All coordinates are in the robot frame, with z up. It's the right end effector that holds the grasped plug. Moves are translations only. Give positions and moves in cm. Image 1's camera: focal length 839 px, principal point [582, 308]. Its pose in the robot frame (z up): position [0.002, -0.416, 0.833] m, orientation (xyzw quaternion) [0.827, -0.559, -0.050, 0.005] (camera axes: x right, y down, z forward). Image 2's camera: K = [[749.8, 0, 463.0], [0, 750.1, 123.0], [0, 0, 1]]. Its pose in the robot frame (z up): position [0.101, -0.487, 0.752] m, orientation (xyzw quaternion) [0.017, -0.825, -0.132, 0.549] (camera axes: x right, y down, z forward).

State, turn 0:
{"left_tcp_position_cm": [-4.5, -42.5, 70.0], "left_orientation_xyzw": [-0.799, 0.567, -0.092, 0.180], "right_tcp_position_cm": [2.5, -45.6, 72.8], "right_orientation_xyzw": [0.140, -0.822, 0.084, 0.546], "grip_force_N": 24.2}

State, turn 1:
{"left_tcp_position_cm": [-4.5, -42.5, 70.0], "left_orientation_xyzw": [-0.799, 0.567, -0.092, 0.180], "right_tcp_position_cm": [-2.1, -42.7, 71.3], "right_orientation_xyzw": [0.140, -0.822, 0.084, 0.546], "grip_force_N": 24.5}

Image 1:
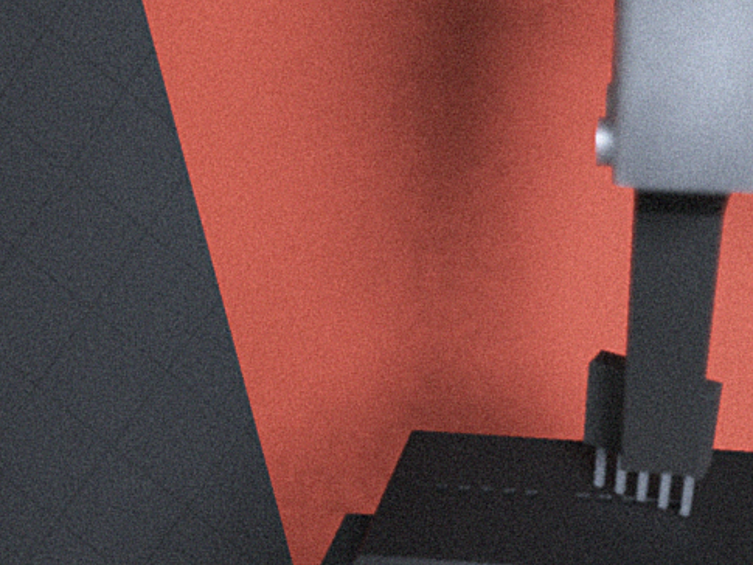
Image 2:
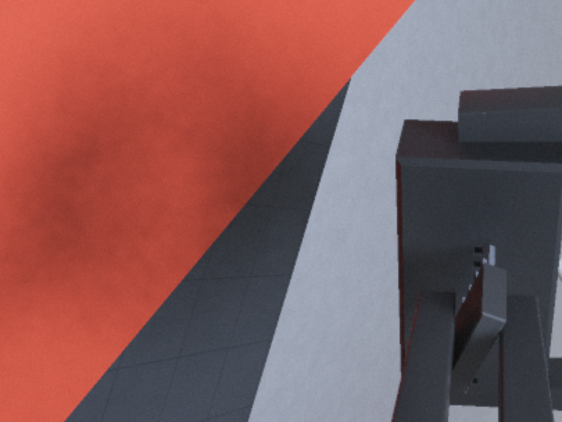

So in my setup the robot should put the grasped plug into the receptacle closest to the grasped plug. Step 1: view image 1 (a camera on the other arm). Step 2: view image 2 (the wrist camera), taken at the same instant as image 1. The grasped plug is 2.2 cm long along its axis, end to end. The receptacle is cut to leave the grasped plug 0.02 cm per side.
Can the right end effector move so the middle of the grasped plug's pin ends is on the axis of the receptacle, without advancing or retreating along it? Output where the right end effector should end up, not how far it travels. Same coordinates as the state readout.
[-2.2, -42.5, 71.3]
